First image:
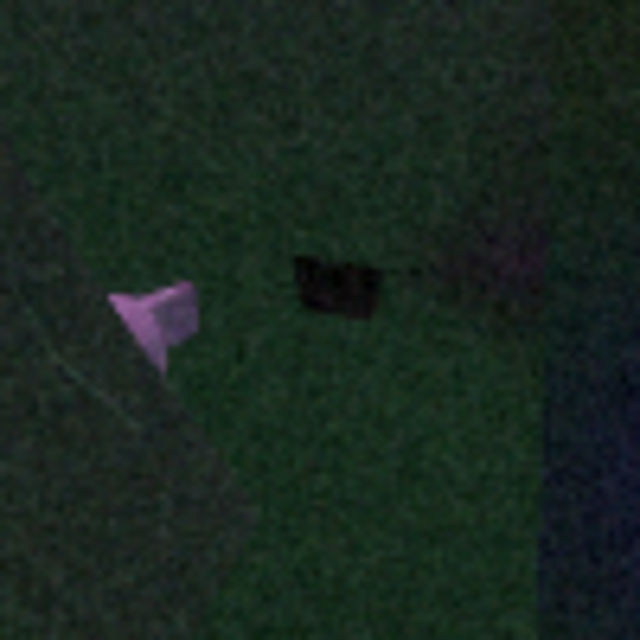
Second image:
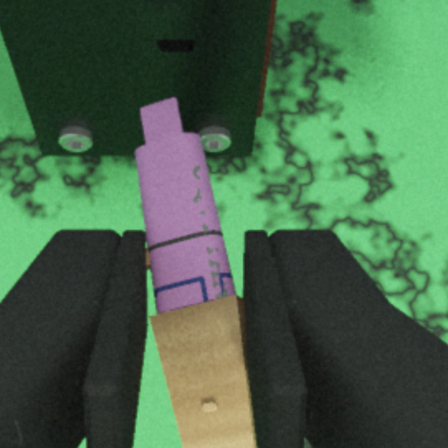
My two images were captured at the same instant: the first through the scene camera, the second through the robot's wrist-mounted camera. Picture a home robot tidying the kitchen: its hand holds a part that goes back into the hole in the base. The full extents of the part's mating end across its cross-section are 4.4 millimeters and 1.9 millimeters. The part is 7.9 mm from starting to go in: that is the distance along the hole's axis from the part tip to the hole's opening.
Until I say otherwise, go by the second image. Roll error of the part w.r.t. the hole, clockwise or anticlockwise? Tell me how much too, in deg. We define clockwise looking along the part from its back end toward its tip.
anticlockwise, 21 deg
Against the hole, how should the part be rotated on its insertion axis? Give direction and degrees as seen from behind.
Clockwise 21°
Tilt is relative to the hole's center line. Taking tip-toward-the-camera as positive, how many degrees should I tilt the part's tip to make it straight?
-9 degrees
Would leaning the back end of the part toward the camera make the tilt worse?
No
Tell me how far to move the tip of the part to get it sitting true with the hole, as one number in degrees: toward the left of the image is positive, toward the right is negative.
-10°
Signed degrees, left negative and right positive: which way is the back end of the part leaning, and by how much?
+10°
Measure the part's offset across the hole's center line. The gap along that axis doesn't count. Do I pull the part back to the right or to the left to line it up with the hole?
right
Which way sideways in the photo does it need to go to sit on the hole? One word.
right
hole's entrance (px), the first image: (337, 288)
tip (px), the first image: (158, 318)
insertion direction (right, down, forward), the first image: [0.72, -0.19, 0.66]
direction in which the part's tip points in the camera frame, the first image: [0.58, -0.37, 0.73]
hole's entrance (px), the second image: (176, 46)
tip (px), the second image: (160, 105)
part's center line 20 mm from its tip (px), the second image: (191, 279)
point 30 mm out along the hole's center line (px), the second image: (173, 291)
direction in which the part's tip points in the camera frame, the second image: [-0.18, -0.95, 0.25]
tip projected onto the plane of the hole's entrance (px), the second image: (161, 47)
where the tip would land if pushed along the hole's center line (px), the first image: (303, 292)
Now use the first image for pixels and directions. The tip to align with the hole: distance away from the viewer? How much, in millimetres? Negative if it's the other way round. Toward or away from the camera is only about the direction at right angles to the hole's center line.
-1.7
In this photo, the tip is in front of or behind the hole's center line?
behind
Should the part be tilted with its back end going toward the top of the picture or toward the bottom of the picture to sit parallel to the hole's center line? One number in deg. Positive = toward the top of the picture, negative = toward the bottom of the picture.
11
